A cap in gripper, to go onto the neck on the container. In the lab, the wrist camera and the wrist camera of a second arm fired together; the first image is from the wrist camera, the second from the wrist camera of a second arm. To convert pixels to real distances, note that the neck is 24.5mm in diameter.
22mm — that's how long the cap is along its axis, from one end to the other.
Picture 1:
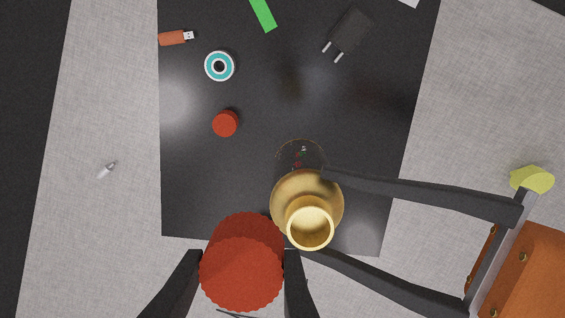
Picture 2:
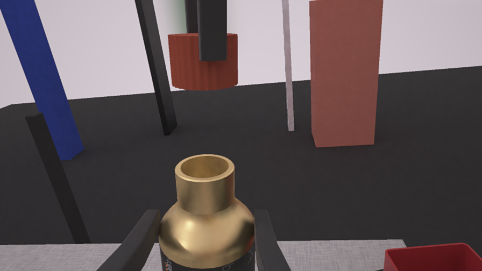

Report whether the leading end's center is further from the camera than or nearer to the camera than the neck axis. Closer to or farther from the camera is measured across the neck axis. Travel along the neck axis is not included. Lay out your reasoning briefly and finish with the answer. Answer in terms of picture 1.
Picture 1: leading end at (247, 245), neck at (310, 229)
Picture 2: leading end at (205, 83), neck at (204, 166)
Let g be the gap along the axis, d the offset away from picture 1's camera, and s the offset to the right in picture 1
s ≈ -28.0 mm
In picture 1 it looks 2.9 mm out along the axis: 0.44 g + 0.88 d + 0.16 s = 2.9
In picture 2 it looks 38.4 mm out along the axis: 0.89 g - 0.06 d - 0.45 s = 38.4
Solving: g = 28.6 mm, d = -5.9 mm
Final answer: Nearer
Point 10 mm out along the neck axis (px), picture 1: (311, 238)
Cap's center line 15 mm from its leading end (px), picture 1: (243, 265)
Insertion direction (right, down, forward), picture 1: [0.01, -0.26, 0.97]
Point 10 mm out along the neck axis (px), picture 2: (203, 143)
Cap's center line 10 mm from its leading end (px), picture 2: (204, 61)
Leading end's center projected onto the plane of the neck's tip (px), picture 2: (207, 140)
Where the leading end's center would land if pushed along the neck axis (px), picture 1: (253, 216)
